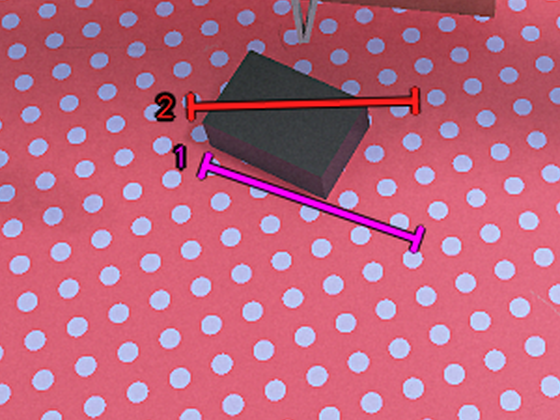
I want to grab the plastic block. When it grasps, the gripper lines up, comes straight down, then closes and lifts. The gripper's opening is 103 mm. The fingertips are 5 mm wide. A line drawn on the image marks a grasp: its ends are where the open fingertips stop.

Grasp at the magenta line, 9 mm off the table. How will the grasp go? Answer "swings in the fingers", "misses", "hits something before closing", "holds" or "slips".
misses
